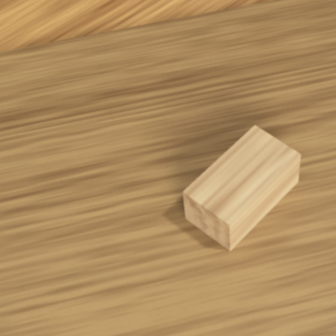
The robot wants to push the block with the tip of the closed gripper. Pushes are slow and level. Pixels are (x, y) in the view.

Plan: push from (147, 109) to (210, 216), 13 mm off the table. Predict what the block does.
It slides, and turns counterclockwise by about 45° (seen from above).
